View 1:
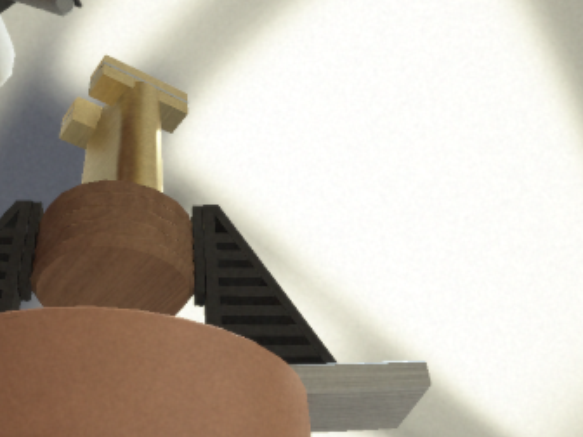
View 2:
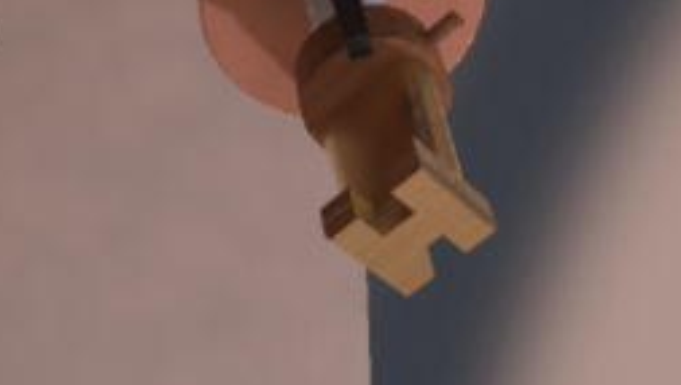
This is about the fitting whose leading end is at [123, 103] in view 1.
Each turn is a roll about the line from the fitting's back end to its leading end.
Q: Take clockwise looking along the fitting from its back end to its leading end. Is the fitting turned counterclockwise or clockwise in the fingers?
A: Clockwise
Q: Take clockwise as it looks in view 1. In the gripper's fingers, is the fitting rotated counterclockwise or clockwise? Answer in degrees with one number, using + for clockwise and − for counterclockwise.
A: 30
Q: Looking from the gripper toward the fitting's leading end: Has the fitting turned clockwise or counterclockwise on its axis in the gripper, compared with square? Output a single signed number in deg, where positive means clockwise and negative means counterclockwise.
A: 30
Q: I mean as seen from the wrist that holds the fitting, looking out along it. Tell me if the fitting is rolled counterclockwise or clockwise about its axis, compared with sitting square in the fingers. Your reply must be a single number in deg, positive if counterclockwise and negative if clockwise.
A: -30
